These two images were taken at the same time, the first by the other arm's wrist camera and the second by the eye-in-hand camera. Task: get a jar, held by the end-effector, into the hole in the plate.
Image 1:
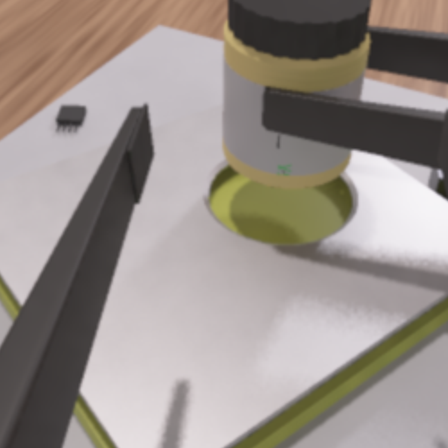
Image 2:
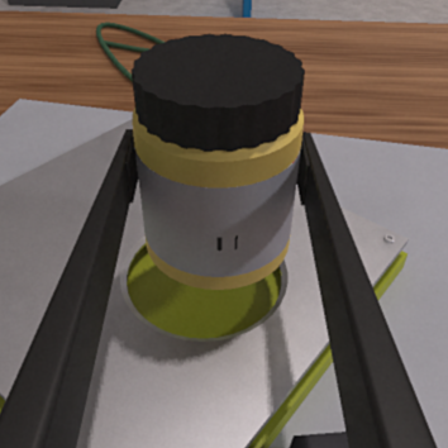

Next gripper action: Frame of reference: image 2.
Move the jar 4 mm left. Then push it straight in.
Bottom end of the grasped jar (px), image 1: (287, 151)
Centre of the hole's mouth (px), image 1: (281, 191)
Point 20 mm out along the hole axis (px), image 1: (284, 148)
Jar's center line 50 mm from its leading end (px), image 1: (297, 26)
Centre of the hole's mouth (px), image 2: (204, 271)
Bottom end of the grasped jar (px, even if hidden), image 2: (217, 239)
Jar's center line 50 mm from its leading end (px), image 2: (218, 106)
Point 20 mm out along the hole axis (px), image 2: (204, 228)
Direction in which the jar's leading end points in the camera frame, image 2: [-0.01, 0.80, 0.61]
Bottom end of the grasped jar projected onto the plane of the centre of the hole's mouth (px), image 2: (217, 271)
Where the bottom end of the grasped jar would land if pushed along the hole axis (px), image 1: (284, 184)
